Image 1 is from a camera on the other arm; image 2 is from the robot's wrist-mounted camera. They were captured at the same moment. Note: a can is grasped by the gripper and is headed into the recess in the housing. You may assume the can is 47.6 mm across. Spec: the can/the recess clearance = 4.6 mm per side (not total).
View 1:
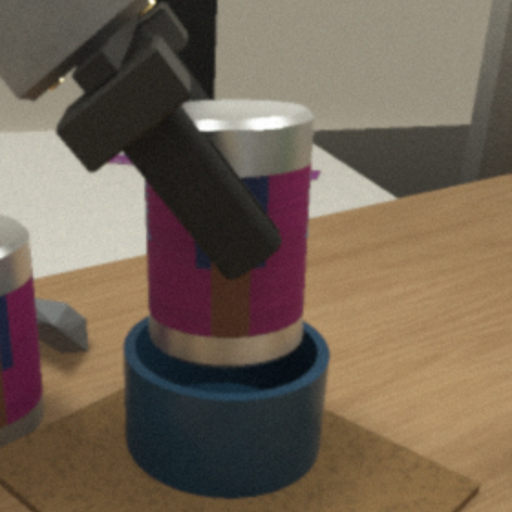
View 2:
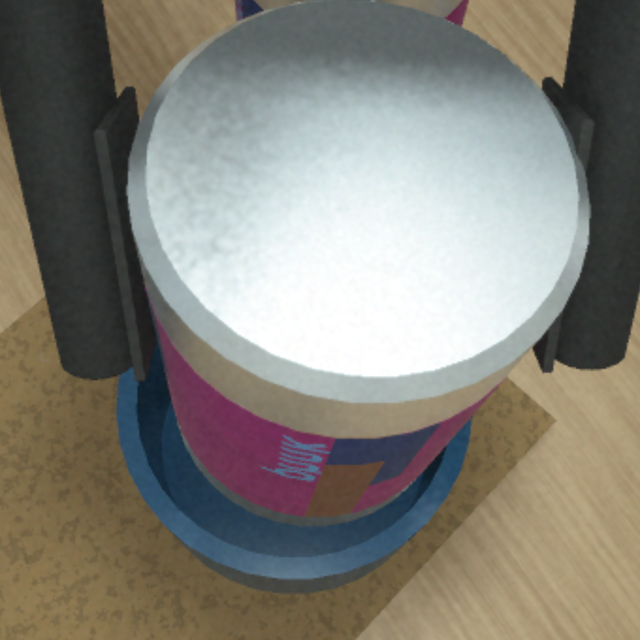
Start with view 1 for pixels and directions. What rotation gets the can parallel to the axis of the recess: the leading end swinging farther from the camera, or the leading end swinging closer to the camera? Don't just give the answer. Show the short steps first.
If it were straight, the can would be seen about 62° from end-on
It's seen about 65° from end-on
Its top leans 65 - 62 = 3° farther from the camera, so its leading end points closer to the camera
Answer: farther

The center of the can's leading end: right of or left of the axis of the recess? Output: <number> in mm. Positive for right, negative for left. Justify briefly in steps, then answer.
Leading end at (225, 336), recess at (225, 344)
Gap along the axis ≈ 1.5 mm
Pushed straight in, it lands at (225, 340)
Its miss has a component of 0.6 px left
Scale that way ≈ 3.2 px/mm
Offset = 0.6 / 3.2 = 0.2 mm
Answer: -0.2

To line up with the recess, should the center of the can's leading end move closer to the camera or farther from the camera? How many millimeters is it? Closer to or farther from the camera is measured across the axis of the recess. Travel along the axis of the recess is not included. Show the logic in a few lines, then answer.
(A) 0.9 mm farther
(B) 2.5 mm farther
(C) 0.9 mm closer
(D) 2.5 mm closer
View 1: leading end at (225, 336), recess at (225, 344)
View 2: leading end at (309, 395), recess at (295, 397)
Let g be the gap along the axis, d the offset away from view 1's camera, and s the offset to the right in view 1
s ≈ -0.2 mm
In view 1 it looks 2.5 mm out along the axis: 0.88 g + 0.48 d = 2.5
In view 2 it looks 2.5 mm across the axis (right is positive): 1.0 d - 0.04 s = 2.5
Solving: g = 1.5 mm, d = 2.5 mm
Answer: D
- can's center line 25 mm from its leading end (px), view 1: (226, 261)
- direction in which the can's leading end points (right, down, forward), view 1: [0.02, 0.92, 0.38]
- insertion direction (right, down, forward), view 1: [0.00, 0.90, 0.44]
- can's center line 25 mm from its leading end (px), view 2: (323, 341)
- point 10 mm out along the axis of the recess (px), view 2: (295, 380)
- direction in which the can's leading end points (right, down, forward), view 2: [-0.08, 0.33, 0.94]
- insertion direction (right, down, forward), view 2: [-0.03, 0.31, 0.95]
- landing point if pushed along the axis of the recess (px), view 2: (309, 397)
